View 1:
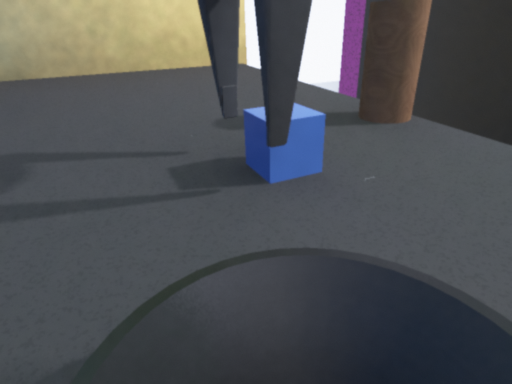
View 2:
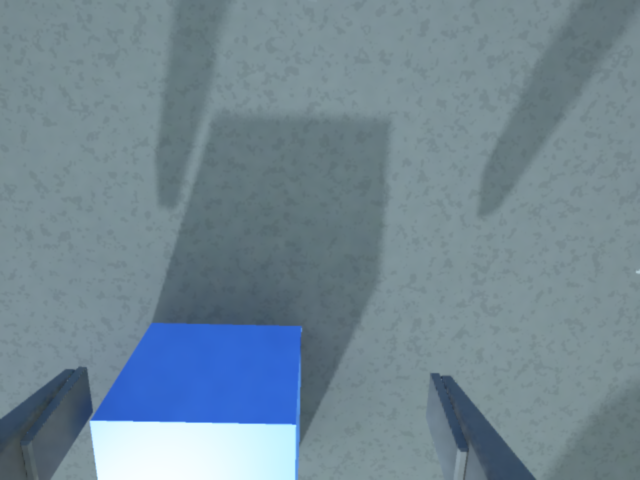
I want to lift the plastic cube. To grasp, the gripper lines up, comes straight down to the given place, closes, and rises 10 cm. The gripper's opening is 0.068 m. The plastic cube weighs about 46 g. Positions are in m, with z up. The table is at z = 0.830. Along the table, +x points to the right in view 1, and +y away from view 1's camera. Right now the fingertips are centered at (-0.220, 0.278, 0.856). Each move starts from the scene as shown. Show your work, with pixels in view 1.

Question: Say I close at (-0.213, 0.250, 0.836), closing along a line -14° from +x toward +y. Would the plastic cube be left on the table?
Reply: Open fingertips: (210, 170) and (321, 178)
Their height above the table: 0.006 m
Way in: clear.
The fingers overlap it by 0.031 m from their tips.
They meet a corner or a slope.
That's too steep for friction to hold.
Answer: Yes.

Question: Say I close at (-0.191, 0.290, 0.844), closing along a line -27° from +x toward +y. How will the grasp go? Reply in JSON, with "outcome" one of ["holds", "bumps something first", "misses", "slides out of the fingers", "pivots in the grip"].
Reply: Open fingertips: (250, 133) and (343, 145)
Their height above the table: 0.014 m
Way in: clear.
The fingers overlap it by 0.023 m from their tips.
They meet a corner or a slope.
That's too steep for friction to hold.
Answer: {"outcome": "slides out of the fingers"}

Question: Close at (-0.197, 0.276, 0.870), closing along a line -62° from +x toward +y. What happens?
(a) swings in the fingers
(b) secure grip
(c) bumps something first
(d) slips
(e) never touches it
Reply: Open fingertips: (260, 97) and (321, 118)
Their height above the table: 0.040 m
Way in: clear.
Between the pads: nothing. They close 0.003 m short of it.
Answer: e

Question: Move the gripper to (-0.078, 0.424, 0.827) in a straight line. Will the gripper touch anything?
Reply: Path of the gripper's tip: (250, 129) to (387, 111)
Height above the table: 0.026 m to -0.003 m
After 0.013 m, a finger hits the plastic cube at (298, 118).
Answer: Yes

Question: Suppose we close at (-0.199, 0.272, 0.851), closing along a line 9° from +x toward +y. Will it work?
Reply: Open fingertips: (230, 143) and (336, 134)
Their height above the table: 0.021 m
Way in: clear.
The fingers overlap it by 0.016 m from their tips.
Width at the pads: 0.040 m
Once gripped, the pads press on it about 15° from head-on.
Weight: about 46 g
Center of mass: (282, 140), 0.004 m horizontally from the middle of where it's gripped
The pads can hold that.
Answer: Yes

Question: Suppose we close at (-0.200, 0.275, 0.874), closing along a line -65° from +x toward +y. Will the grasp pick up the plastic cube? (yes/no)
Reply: Open fingertips: (258, 91) and (312, 111)
Their height above the table: 0.044 m
Way in: clear.
Between the pads: nothing. They close 0.007 m short of it.
Answer: no
